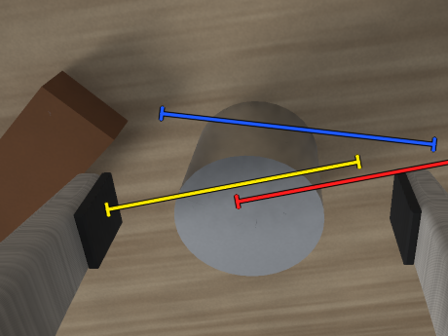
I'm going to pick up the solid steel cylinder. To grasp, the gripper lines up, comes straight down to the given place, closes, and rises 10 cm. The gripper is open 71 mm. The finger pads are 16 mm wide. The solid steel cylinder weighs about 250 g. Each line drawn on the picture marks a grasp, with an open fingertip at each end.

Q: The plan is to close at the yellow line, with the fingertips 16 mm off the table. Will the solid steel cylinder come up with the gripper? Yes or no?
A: Yes
